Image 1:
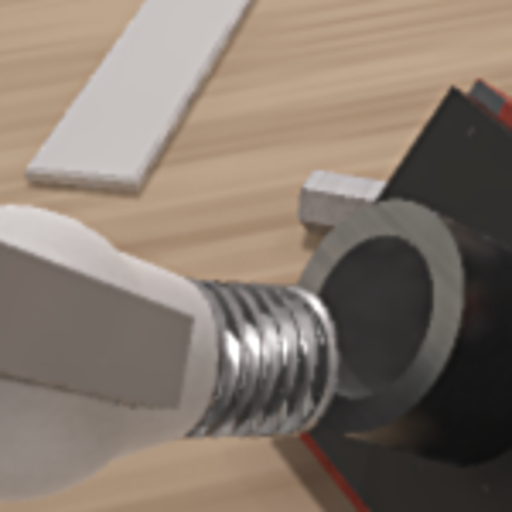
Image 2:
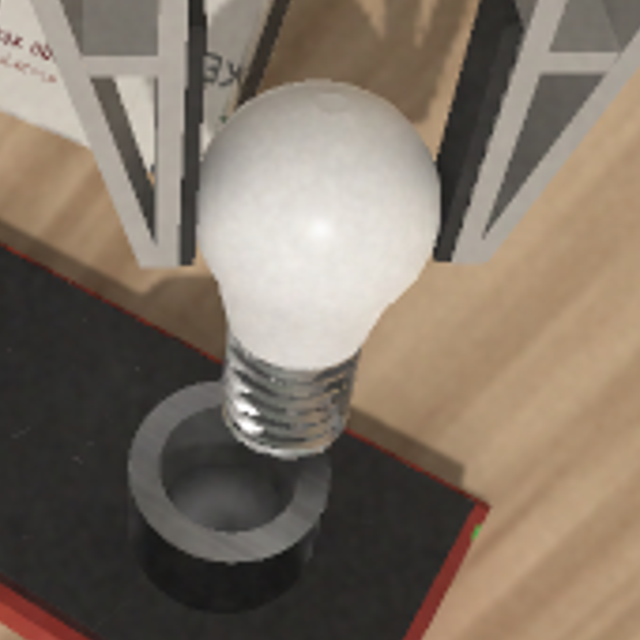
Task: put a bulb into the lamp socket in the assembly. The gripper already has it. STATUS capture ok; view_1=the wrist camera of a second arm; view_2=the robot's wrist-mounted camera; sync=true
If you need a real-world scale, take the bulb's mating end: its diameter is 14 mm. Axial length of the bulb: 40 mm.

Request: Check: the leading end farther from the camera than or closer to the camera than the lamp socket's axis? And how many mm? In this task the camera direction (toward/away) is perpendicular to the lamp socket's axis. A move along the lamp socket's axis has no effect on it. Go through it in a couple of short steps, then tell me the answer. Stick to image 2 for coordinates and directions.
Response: Image 2: leading end at (282, 412), lamp socket at (229, 467)
Image 1: leading end at (291, 361), lamp socket at (369, 315)
Let g be the gap along the axis, d the offset away from image 2's camera, and s the offset to the right in image 2
s ≈ 4.6 mm
In image 2 it looks 6.7 mm out along the axis: 0.45 g + 0.89 d - 0.03 s = 6.7
In image 1 it looks 5.1 mm out along the axis: 0.72 g - 0.03 d + 0.69 s = 5.1
Solving: g = 2.9 mm, d = 6.2 mm
Answer: 6.2 mm farther

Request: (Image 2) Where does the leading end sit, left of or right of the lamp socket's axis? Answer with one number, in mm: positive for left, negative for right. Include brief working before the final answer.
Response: Leading end at (282, 412), lamp socket at (229, 467)
Gap along the axis ≈ 2.9 mm
Pushed straight in, it lands at (280, 424)
Its miss has a component of 42.8 px right
Scale that way ≈ 9.24 px/mm
Offset = 42.8 / 9.24 = 4.6 mm
Answer: -4.6

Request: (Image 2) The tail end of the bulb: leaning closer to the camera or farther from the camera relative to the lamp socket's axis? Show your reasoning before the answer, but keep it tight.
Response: If it were straight, the bulb would be seen about 30° from end-on
It's seen about 42° from end-on
Its tail end leans 42 - 30 = 12° farther from the camera, so its leading end points closer to the camera
Answer: farther

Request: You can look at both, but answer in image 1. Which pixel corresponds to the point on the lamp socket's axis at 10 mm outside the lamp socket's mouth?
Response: (290, 284)

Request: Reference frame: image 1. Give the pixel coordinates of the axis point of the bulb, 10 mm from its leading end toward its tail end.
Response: (203, 358)

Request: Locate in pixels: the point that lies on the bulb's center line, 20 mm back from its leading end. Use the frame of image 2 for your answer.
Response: (304, 275)

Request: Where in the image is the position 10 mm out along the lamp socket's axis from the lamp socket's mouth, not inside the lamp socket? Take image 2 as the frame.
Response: (235, 422)

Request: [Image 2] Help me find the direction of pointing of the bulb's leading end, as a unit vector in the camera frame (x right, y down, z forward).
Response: [-0.04, 0.74, 0.67]

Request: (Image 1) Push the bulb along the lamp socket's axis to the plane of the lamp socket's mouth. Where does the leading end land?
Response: (313, 368)

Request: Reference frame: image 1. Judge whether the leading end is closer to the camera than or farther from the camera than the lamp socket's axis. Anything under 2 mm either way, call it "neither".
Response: farther

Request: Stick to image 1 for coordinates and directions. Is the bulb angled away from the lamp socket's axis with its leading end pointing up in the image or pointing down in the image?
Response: up
